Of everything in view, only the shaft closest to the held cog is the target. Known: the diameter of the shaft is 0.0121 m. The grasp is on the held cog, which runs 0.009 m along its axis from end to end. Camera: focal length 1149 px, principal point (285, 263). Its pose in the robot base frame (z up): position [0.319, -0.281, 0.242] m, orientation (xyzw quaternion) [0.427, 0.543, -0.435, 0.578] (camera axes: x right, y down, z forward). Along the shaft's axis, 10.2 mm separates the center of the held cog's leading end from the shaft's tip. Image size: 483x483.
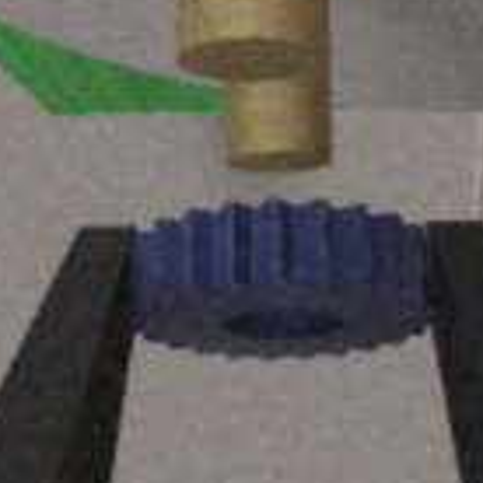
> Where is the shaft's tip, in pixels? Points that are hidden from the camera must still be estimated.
(279, 162)
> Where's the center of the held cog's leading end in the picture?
(281, 252)
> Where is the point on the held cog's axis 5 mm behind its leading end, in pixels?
(282, 294)
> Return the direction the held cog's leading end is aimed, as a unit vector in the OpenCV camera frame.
[-0.02, -0.95, 0.31]
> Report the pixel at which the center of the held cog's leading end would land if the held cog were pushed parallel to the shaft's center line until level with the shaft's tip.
(280, 164)
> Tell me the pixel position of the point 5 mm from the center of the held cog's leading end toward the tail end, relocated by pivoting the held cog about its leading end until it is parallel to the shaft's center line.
(282, 295)
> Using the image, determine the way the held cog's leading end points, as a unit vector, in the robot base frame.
[-0.84, -0.54, 0.01]
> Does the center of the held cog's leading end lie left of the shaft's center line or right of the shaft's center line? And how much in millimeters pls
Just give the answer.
Right, 0.1 mm
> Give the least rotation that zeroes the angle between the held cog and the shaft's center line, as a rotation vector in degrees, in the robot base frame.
[0, -1, -11]
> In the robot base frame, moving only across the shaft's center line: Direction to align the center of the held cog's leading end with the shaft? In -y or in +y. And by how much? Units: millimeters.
+y, 0.9 mm
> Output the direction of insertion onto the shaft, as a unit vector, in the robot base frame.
[-0.93, -0.37, 0.00]
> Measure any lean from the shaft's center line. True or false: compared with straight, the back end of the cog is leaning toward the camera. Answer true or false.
true
